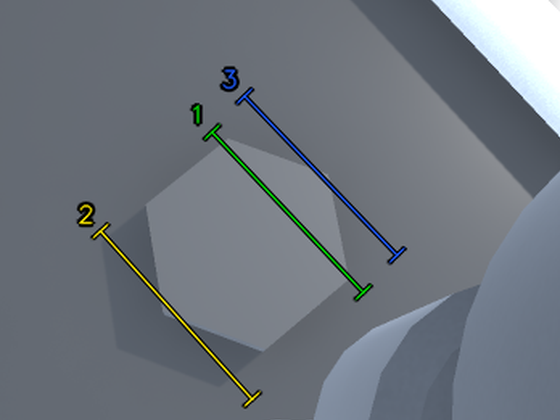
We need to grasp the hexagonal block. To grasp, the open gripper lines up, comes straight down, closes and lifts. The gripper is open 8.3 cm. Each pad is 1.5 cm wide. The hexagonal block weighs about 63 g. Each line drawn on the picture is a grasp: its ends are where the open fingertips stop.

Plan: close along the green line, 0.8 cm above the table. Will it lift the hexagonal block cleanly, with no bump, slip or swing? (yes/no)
yes
